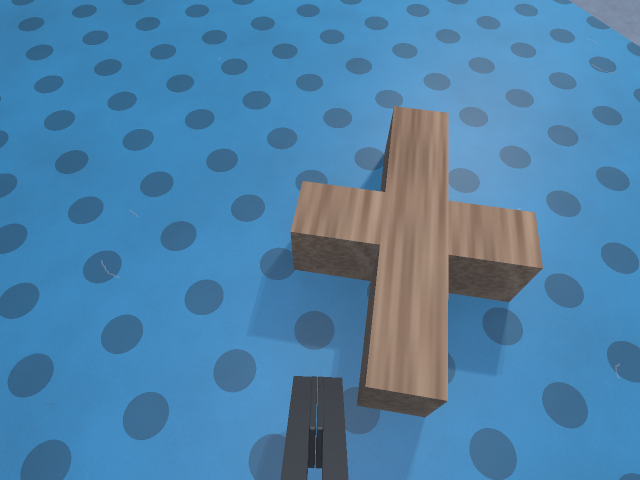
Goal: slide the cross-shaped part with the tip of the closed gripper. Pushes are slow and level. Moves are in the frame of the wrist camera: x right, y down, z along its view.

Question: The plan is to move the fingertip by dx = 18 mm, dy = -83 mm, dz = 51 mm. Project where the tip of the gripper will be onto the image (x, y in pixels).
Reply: (355, 186)

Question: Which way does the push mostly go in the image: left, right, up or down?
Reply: up

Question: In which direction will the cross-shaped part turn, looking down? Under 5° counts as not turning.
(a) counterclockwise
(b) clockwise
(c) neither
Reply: b

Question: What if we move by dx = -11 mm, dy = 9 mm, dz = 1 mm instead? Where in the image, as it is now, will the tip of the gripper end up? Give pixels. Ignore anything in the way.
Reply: (287, 417)

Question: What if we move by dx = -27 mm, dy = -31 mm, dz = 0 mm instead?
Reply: (244, 309)

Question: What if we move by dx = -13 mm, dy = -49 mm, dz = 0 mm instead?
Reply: (282, 259)

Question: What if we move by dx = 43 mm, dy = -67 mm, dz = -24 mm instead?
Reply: (455, 205)
